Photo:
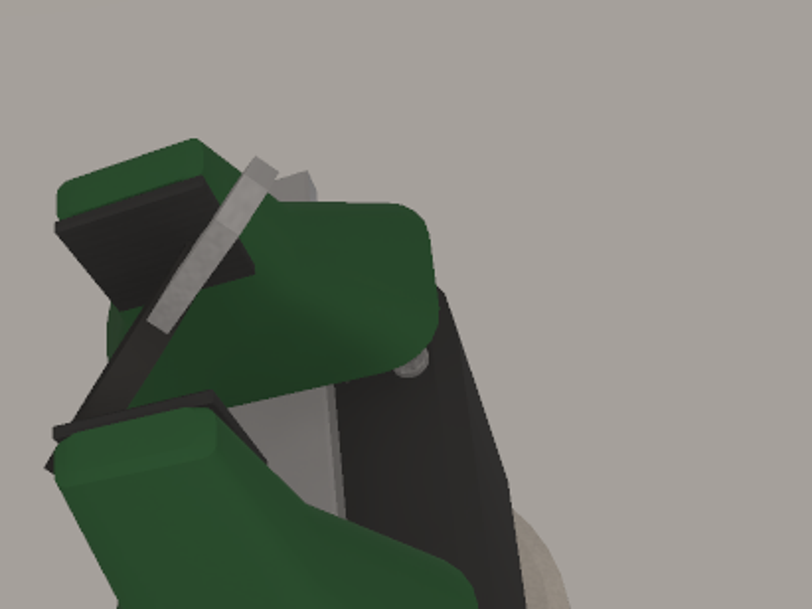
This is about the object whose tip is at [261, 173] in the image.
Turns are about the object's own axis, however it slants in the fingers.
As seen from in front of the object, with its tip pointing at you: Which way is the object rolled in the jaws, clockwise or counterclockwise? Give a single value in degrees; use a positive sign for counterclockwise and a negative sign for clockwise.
-28

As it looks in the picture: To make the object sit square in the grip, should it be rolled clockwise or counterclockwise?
Counterclockwise
